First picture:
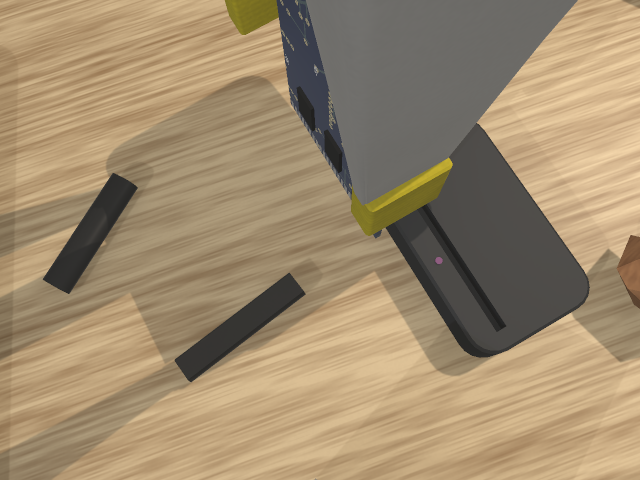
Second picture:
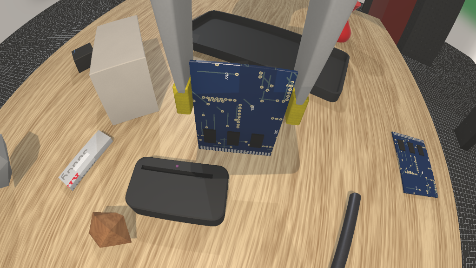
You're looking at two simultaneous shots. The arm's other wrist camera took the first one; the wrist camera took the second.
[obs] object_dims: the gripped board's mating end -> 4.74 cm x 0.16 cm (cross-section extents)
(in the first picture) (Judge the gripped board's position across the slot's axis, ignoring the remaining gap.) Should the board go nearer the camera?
Yes

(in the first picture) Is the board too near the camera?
No

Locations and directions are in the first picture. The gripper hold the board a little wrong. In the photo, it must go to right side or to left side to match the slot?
Right side
